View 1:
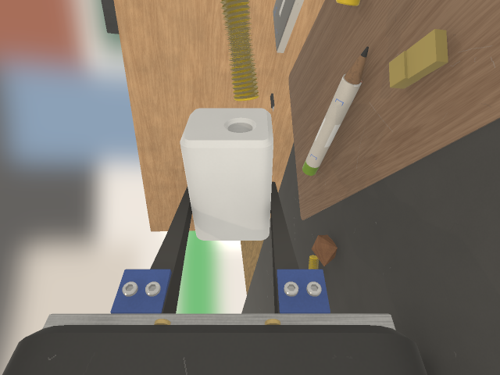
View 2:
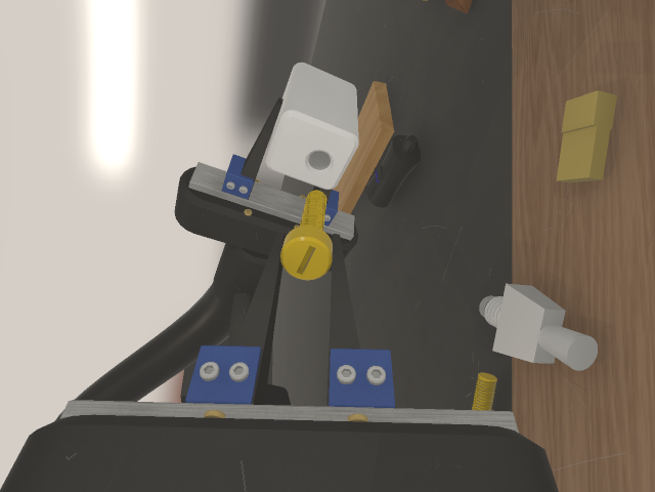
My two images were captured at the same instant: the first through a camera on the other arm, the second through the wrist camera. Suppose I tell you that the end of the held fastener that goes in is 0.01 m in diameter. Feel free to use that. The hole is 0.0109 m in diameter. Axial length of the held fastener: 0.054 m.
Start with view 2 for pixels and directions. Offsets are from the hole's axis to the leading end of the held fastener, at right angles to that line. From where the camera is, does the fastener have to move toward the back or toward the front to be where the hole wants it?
front
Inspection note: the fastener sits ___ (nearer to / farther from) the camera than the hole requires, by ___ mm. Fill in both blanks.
Farther from, 10.3 mm
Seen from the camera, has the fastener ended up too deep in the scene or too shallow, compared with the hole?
Too deep
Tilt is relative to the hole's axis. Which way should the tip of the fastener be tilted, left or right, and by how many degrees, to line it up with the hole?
Left, 2 degrees
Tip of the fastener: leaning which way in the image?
Right
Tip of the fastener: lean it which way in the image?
Left
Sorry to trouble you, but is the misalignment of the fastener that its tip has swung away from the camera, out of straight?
Yes
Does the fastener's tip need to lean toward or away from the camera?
It needs to lean toward the camera.
